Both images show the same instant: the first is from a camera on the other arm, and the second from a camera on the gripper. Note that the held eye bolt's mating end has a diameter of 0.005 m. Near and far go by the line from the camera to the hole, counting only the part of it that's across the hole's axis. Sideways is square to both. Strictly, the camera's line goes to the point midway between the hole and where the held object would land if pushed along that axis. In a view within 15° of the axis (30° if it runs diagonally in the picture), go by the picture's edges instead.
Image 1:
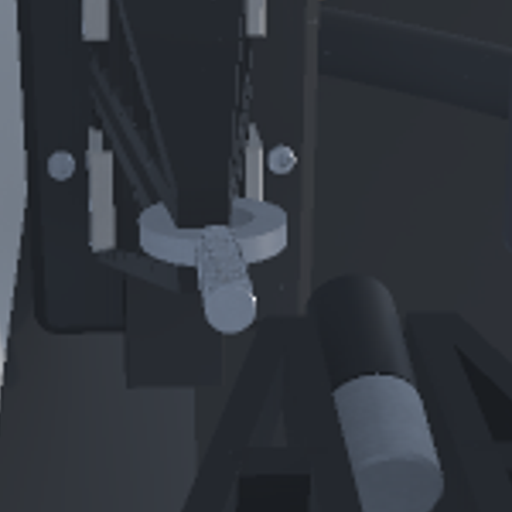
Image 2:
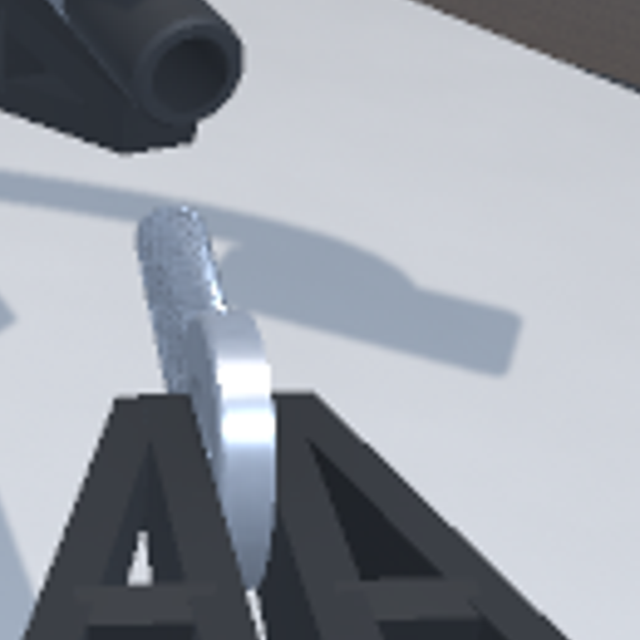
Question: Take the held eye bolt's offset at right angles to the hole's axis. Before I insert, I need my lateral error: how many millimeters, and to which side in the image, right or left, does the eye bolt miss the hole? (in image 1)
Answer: 11 mm, left

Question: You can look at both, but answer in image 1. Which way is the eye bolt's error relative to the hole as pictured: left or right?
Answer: Left

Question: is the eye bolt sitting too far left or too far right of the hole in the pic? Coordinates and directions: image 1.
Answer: too far left

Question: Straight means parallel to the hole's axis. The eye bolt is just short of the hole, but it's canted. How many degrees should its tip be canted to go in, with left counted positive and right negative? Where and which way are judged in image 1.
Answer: +3°

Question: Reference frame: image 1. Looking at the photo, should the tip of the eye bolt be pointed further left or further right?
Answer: It should be pointed further left.

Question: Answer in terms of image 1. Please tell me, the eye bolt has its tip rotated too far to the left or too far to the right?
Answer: Too far to the right.

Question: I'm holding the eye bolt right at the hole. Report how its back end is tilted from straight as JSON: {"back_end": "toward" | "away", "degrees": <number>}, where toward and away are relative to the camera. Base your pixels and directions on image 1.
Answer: {"back_end": "away", "degrees": 15}

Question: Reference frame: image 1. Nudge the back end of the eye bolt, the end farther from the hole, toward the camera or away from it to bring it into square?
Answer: Toward the camera
